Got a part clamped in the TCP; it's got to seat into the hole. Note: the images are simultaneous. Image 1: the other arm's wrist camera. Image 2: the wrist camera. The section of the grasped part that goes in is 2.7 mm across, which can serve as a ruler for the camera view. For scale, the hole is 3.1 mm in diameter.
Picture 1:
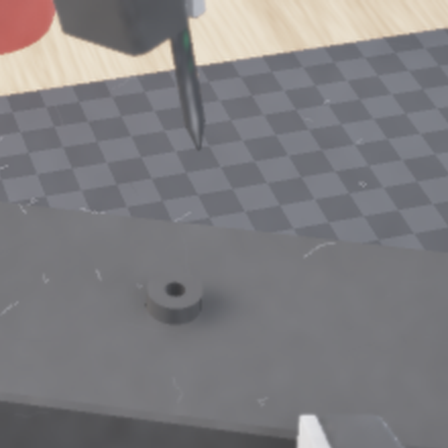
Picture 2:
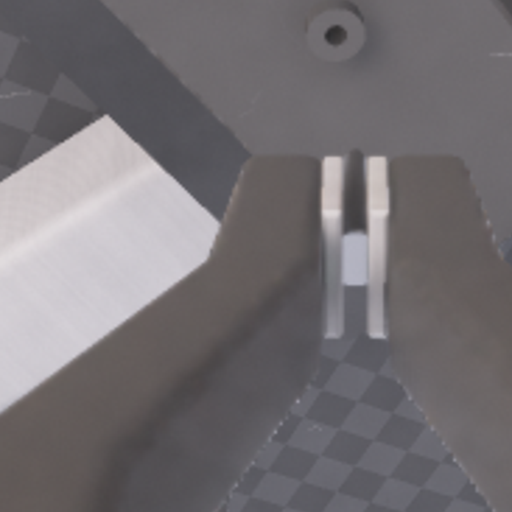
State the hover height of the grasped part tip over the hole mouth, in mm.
25.0
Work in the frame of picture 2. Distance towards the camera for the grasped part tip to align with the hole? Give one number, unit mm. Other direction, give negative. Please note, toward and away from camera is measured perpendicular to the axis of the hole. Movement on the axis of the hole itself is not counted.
2.2
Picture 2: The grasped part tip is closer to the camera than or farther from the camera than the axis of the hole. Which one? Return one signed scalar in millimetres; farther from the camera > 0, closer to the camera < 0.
2.2
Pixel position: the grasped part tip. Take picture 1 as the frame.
(199, 150)
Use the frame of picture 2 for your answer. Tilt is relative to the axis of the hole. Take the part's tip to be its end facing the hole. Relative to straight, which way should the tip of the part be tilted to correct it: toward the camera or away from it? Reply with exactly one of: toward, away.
toward
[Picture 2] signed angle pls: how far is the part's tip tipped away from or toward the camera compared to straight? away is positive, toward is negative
+13°
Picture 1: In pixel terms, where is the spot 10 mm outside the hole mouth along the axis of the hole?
(179, 235)
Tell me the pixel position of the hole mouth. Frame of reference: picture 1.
(175, 289)
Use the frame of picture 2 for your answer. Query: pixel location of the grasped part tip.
(355, 149)
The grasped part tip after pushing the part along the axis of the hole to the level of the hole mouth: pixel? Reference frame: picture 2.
(336, 49)
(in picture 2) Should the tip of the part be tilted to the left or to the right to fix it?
The tip should be tilted to the left.
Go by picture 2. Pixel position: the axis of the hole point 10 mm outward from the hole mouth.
(343, 72)
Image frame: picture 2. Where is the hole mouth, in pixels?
(336, 35)
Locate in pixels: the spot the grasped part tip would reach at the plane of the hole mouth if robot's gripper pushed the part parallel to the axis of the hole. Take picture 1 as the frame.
(186, 296)
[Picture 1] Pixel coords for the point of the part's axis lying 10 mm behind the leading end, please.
(187, 79)
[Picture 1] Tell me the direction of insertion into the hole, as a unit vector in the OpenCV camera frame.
[0.00, 0.63, 0.78]
